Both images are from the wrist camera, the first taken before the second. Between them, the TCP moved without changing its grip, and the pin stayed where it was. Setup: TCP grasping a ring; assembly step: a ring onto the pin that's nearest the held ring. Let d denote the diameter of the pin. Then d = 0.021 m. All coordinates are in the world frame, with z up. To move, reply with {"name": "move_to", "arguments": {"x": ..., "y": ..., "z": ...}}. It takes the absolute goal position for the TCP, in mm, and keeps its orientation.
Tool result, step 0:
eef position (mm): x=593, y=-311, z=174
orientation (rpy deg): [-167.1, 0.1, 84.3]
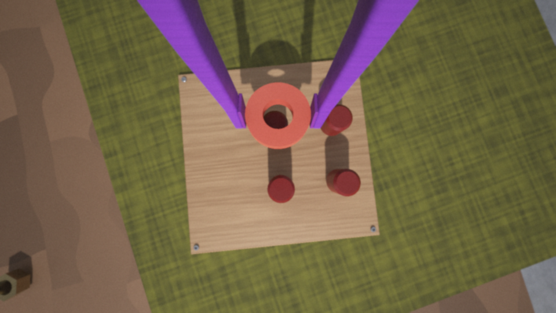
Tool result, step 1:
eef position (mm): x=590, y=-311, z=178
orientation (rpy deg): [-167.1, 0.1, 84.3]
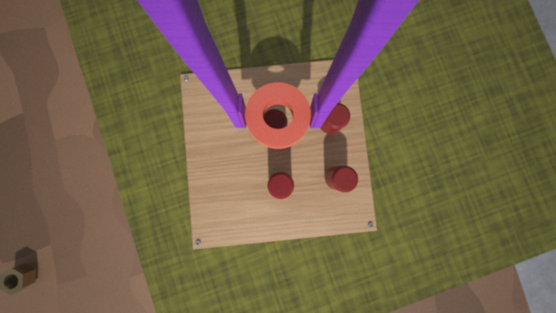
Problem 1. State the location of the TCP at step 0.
x=593, y=-311, z=174
